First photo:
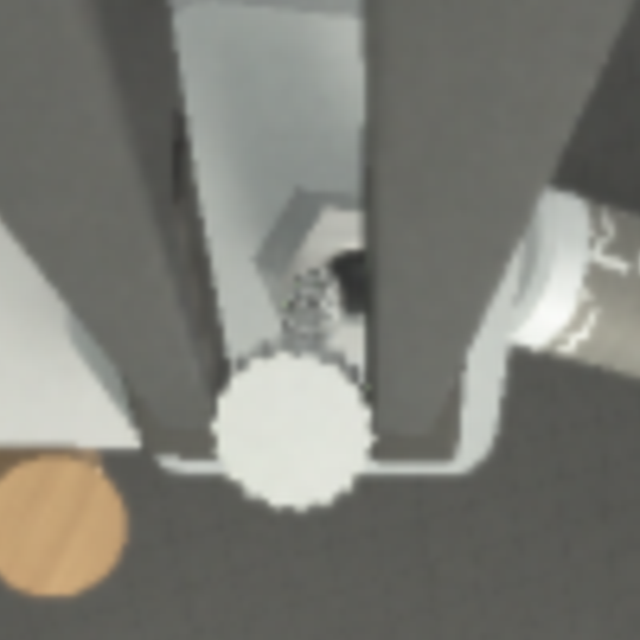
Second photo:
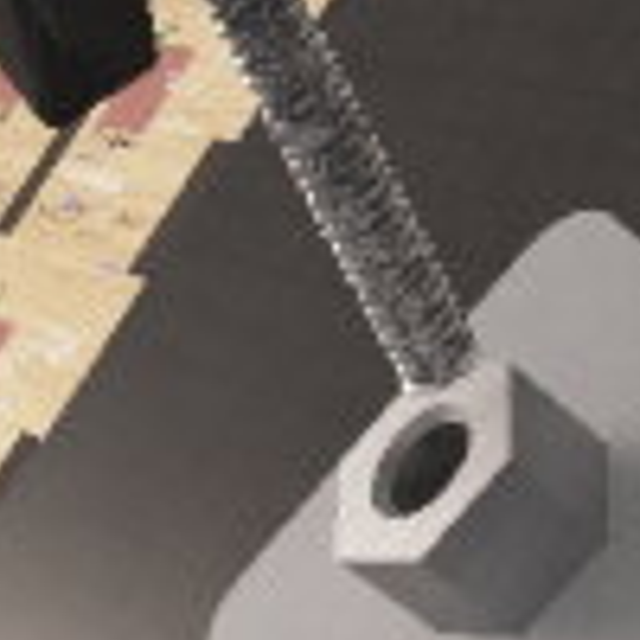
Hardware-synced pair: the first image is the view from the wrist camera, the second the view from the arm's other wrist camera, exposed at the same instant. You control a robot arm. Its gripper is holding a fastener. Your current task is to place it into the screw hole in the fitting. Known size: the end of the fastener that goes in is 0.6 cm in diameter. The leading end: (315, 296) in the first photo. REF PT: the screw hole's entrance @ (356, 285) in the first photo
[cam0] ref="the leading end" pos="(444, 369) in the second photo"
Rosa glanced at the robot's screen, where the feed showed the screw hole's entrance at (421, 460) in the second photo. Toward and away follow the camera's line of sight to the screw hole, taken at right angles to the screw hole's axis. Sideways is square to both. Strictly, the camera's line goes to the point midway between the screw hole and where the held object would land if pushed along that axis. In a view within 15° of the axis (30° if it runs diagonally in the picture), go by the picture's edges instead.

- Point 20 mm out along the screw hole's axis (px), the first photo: (419, 330)
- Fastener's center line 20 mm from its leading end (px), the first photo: (306, 353)
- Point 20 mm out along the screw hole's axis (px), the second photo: (212, 296)
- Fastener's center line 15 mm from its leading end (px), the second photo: (347, 183)
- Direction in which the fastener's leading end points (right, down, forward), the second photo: [0.42, 0.73, 0.54]
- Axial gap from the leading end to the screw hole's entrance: 2.9 mm
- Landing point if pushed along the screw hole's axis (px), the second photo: (472, 392)
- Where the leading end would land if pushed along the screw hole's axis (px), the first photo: (307, 290)
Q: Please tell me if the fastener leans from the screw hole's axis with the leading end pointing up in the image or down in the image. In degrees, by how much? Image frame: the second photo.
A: 21 degrees down
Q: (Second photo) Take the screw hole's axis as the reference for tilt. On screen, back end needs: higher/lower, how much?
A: Lower, 21°
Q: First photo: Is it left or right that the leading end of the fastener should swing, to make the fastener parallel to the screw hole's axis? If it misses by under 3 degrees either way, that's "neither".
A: Left
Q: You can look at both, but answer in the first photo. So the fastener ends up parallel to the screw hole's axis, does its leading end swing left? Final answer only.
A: Yes
